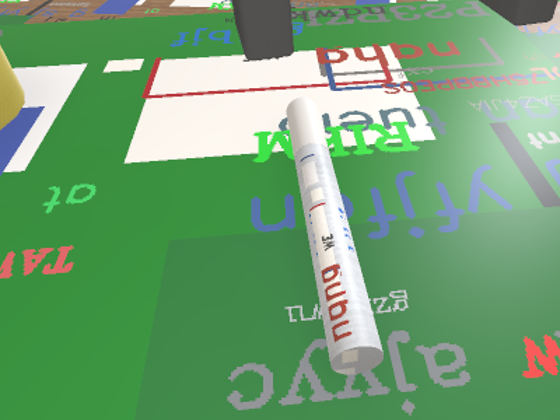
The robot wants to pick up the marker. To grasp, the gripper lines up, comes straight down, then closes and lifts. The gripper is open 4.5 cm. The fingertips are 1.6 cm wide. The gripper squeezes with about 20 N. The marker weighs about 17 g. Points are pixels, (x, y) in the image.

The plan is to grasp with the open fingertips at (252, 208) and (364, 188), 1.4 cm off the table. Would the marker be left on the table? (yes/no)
yes
